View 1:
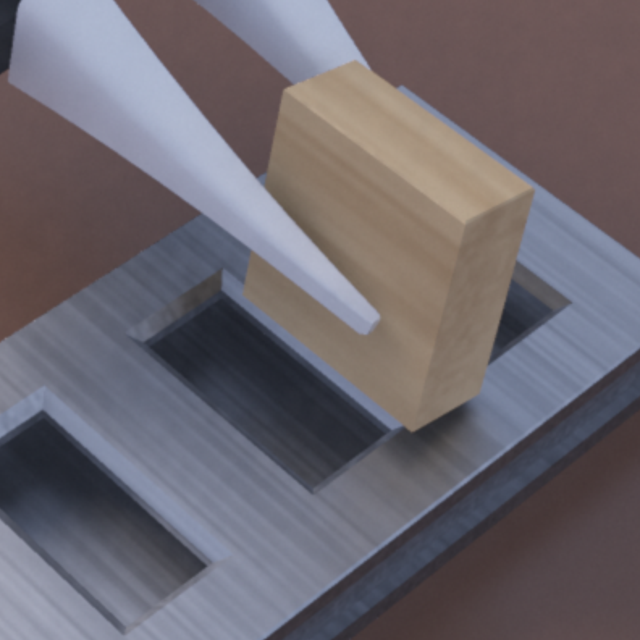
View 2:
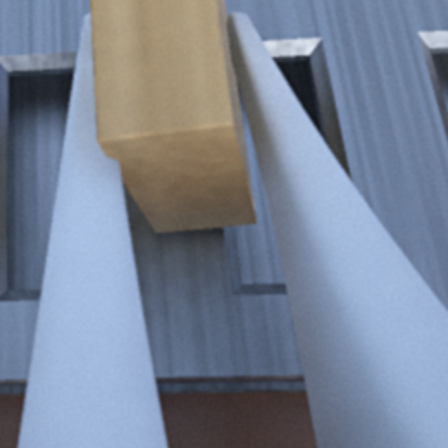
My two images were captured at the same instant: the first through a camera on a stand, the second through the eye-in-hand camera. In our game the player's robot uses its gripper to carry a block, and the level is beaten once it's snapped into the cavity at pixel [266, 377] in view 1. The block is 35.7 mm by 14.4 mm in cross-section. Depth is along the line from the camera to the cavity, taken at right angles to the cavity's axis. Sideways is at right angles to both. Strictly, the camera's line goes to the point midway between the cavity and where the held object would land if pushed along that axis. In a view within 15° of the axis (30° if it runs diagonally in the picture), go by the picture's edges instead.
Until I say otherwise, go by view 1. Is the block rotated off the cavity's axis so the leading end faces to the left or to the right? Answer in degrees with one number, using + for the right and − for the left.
-8
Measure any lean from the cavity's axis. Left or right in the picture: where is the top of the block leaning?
Right
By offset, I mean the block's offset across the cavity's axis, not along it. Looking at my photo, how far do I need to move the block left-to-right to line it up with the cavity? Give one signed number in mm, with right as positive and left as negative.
-13 mm
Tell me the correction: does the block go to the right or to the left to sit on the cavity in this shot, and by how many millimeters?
To the left, 13 millimeters
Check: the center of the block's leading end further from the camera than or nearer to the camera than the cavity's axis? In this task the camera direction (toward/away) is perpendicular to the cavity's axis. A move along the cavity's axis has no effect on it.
Further
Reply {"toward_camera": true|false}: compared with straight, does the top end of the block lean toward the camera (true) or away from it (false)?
{"toward_camera": false}
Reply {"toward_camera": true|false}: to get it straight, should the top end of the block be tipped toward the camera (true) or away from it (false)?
{"toward_camera": true}
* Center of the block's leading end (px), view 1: (359, 345)
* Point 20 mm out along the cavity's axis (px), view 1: (268, 284)
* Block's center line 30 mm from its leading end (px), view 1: (397, 185)
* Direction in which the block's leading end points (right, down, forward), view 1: [-0.20, 0.81, 0.55]
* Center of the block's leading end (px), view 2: (193, 116)
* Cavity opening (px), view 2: (280, 157)
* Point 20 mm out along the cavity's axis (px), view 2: (305, 102)
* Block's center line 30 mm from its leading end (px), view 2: (161, 24)
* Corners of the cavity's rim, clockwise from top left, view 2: (214, 54), (311, 49), (357, 278), (244, 281)
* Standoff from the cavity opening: 3 mm
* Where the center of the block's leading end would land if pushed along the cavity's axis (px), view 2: (192, 123)
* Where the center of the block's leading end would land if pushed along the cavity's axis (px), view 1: (358, 357)
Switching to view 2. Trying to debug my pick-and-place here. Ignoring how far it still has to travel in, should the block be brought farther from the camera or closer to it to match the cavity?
Closer
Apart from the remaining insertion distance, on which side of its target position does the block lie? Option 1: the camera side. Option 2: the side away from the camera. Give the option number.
2
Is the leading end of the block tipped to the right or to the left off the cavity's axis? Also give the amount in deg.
Right, 10°
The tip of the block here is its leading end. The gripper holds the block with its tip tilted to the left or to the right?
The tip is tilted to the right.
